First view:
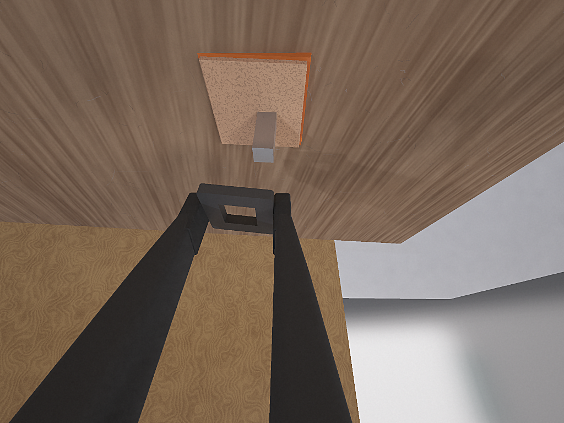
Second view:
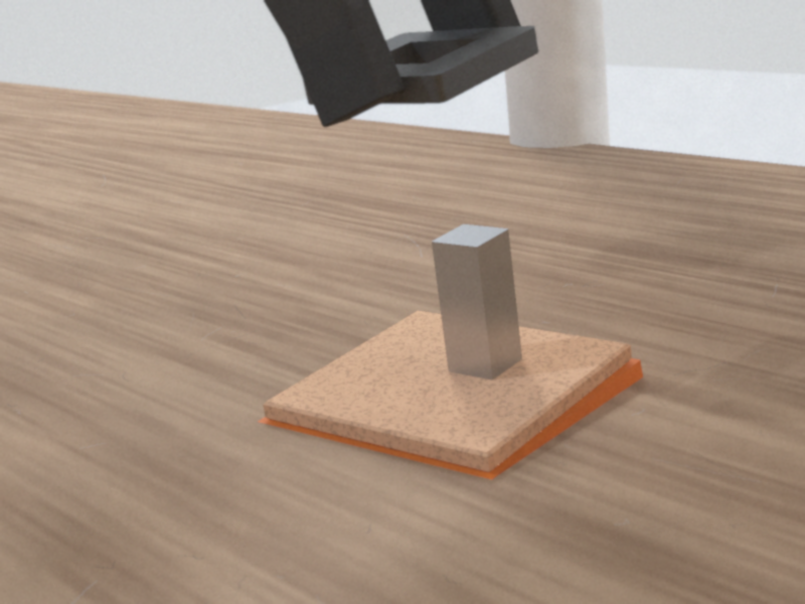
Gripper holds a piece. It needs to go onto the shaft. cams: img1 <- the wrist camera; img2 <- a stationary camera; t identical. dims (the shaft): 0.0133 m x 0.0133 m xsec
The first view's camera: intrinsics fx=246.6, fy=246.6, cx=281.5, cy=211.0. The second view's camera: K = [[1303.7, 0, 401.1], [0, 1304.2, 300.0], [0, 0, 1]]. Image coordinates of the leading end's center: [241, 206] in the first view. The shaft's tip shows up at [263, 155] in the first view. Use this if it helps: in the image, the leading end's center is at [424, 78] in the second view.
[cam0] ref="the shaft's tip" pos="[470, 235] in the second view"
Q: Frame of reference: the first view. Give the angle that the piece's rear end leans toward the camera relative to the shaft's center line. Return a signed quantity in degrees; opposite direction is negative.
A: 1

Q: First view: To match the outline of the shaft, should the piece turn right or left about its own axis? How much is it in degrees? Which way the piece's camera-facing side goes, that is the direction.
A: 0 deg

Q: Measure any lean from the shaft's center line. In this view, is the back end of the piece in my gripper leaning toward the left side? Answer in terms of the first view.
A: Yes

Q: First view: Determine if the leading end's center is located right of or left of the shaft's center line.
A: Left
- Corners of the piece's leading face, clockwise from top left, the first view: [198, 182], [274, 189], [274, 226], [215, 220]
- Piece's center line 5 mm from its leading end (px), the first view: [239, 214]
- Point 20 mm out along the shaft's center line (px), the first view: [260, 180]
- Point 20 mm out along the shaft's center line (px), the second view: [460, 154]
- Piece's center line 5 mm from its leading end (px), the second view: [419, 56]
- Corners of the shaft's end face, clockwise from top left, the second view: [431, 241], [463, 224], [508, 228], [476, 246]
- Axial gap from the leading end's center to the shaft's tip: 40.0 mm
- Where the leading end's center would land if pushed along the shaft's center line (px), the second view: [445, 247]
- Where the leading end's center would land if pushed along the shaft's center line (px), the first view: [249, 154]

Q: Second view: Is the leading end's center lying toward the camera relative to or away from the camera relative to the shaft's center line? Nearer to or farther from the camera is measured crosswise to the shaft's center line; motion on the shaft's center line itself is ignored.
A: Toward
